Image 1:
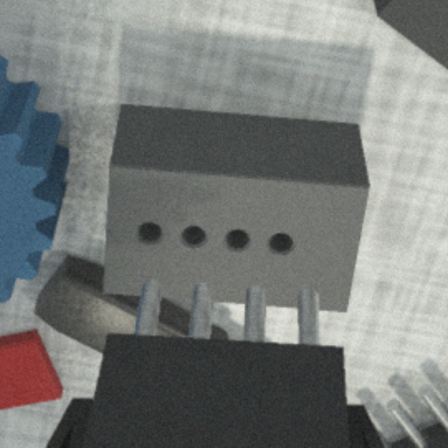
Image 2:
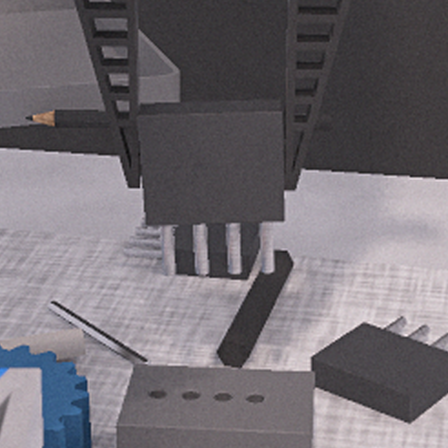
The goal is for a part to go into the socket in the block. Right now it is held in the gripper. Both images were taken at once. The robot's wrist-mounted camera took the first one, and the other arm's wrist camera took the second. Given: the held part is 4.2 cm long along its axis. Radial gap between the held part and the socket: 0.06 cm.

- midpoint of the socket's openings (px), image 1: (215, 238)

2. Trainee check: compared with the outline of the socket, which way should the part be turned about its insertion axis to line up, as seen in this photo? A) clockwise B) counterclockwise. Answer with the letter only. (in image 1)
A

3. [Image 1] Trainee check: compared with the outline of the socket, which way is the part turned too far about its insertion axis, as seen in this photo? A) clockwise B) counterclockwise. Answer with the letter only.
B
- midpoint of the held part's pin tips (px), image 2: (218, 271)
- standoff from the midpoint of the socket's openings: 27.8 mm
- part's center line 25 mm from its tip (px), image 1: (219, 420)
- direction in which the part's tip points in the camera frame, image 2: [0.02, 0.88, 0.47]
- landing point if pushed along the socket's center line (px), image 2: (218, 370)
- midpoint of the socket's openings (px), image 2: (206, 395)
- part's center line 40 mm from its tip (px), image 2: (210, 114)
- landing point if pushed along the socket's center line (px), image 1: (231, 185)

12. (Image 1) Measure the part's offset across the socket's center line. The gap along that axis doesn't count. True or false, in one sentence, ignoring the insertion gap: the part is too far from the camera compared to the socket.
False, it is not too far from the camera.

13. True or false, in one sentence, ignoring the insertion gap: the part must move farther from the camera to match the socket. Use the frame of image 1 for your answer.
True, it must move farther from the camera.
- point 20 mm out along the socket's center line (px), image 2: (206, 322)

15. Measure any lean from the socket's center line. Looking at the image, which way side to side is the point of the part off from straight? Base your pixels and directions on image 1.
Right

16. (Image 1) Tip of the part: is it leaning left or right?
Right.
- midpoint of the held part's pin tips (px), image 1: (230, 292)

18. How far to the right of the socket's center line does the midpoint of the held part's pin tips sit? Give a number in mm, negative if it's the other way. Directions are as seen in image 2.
3.0

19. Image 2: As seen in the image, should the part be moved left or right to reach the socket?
Left
